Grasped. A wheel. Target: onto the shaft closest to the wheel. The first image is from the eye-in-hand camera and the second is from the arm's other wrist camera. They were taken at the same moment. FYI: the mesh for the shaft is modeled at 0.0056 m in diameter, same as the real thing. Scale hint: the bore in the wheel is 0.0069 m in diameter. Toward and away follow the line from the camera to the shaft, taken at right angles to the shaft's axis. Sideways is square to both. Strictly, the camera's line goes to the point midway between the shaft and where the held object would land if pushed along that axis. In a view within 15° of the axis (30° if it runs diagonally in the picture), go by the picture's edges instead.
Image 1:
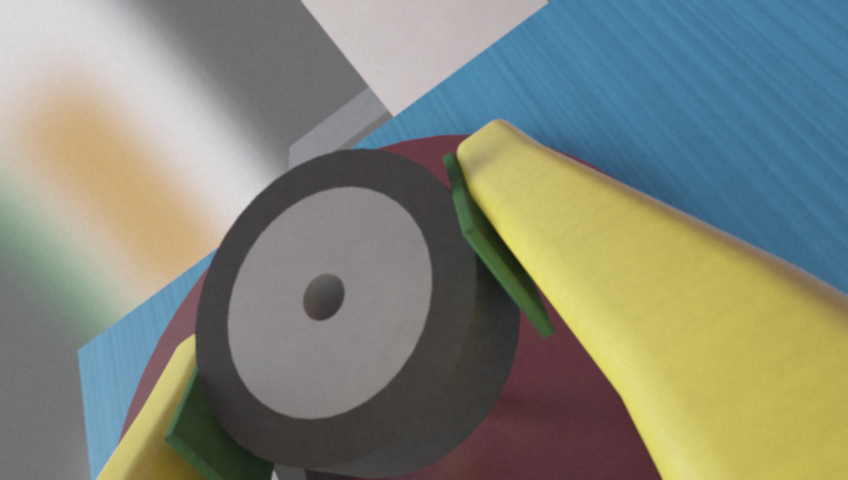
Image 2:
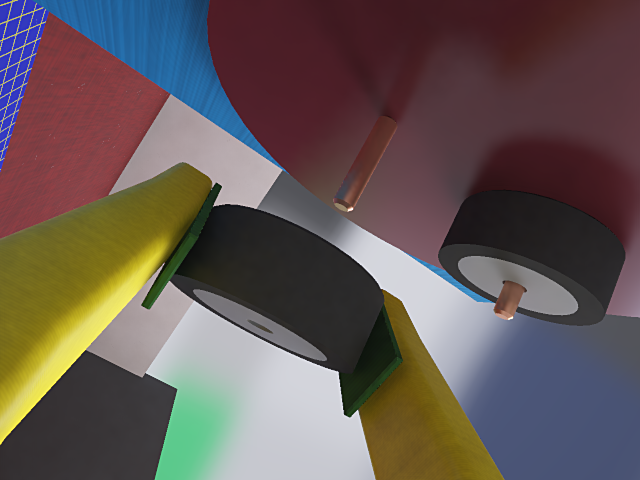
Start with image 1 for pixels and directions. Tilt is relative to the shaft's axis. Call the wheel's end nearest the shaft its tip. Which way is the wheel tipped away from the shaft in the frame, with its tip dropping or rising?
rising
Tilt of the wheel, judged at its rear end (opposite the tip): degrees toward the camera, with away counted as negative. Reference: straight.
4°
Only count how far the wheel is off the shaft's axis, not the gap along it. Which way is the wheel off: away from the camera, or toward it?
toward
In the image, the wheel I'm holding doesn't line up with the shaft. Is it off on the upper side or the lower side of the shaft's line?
upper
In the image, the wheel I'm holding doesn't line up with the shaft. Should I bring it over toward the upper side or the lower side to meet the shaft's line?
lower
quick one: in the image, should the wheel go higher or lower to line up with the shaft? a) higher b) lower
b
